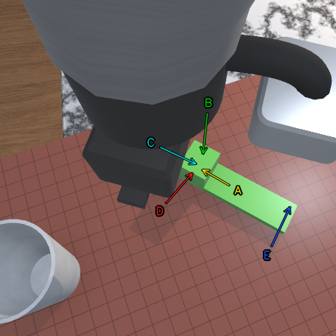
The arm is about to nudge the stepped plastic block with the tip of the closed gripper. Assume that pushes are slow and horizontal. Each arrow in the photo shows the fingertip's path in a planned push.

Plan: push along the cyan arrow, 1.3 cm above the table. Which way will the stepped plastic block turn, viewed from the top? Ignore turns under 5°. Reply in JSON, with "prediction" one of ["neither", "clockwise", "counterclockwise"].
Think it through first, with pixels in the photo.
The push goes from (160, 147) to (195, 163).
In the photo, it goes mostly right.
The center of mass is at (221, 180).
The push's line passes through the center of mass.
Pushing right, through the center of mass, slides it with almost no turn.
Answer: {"prediction": "neither"}
